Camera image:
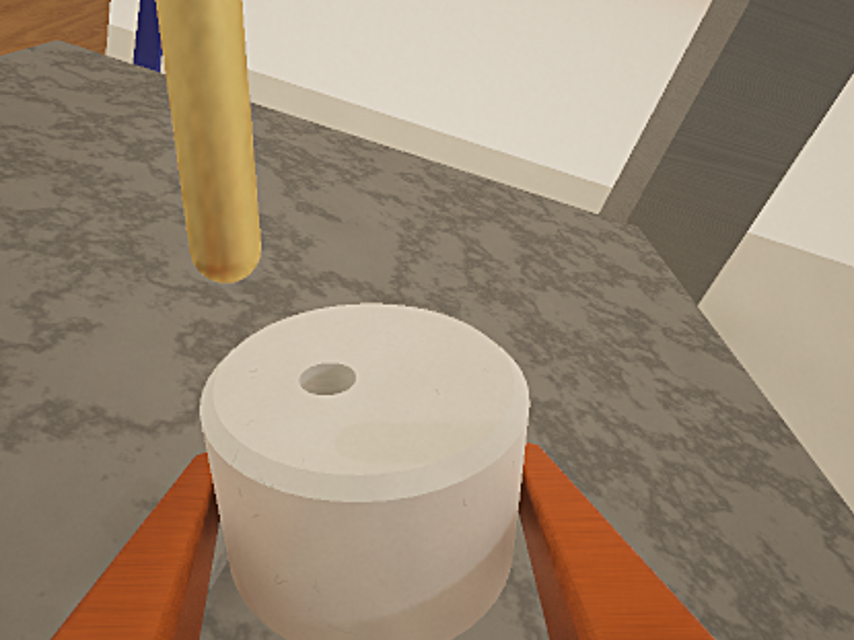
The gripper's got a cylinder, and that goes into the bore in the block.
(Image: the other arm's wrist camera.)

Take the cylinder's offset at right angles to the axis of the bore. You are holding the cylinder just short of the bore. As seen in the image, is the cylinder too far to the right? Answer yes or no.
No
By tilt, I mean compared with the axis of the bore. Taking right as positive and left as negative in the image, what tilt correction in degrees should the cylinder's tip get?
2.4°
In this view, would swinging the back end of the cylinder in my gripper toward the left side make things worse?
No
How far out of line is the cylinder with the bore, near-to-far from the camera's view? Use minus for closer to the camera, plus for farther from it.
-11.2 mm
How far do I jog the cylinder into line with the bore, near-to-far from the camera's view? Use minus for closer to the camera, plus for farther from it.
+11.2 mm
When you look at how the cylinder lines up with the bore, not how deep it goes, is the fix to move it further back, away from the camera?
Yes
